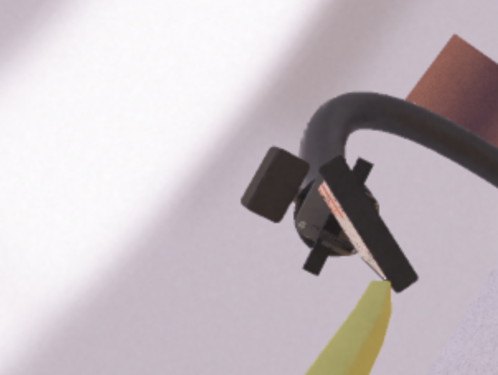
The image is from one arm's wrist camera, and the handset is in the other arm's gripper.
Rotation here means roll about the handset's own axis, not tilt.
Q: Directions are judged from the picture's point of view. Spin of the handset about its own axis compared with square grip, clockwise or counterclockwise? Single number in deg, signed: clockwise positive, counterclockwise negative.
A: 30.9

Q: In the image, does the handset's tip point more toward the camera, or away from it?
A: toward
